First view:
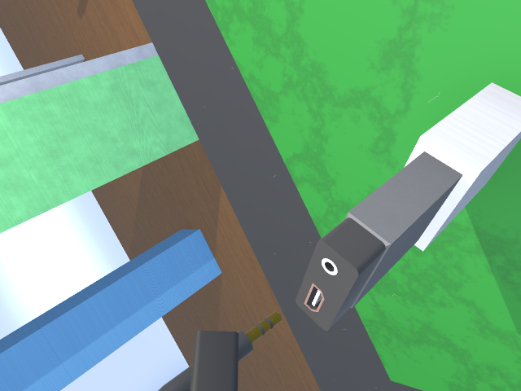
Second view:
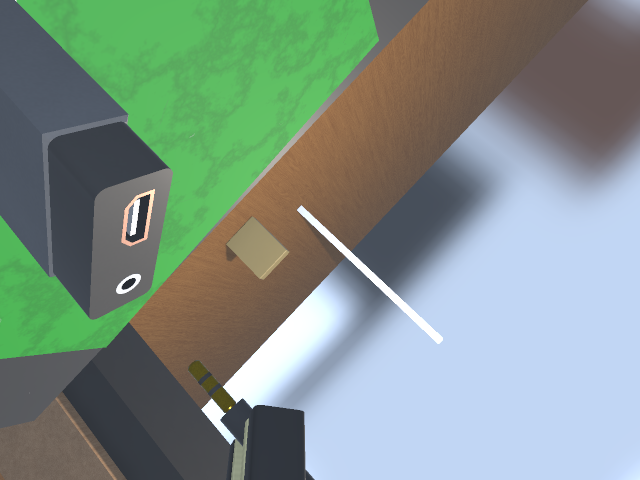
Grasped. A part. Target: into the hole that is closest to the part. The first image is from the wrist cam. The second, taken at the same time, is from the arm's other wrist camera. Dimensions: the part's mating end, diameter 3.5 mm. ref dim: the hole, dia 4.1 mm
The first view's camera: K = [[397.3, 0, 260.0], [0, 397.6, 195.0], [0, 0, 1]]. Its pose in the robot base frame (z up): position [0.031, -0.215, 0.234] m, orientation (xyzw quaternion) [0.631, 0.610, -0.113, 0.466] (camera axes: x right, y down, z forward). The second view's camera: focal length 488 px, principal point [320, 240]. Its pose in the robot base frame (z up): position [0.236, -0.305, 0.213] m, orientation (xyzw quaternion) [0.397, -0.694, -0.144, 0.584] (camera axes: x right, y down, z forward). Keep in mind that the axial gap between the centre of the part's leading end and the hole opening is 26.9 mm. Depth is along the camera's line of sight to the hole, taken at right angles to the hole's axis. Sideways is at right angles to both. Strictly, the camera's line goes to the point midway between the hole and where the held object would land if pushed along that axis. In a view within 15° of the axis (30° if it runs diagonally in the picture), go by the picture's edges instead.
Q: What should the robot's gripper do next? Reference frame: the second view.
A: Swing the part's rear end 6 deg toward the viewer, pivoting on its tip. Shift the part 0.8 mm to the right. Then slide it straight in.
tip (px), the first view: [278, 315]
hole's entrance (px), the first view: [329, 266]
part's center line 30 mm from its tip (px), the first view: [200, 374]
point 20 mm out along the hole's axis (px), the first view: [291, 300]
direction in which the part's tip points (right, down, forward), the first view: [0.73, -0.36, 0.58]
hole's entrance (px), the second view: [128, 283]
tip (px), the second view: [192, 363]
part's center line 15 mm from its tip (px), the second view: [234, 412]
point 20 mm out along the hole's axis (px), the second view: [177, 341]
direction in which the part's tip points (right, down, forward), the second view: [-0.69, -0.70, 0.18]
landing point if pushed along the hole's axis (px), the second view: [125, 285]
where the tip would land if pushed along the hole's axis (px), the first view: [331, 268]
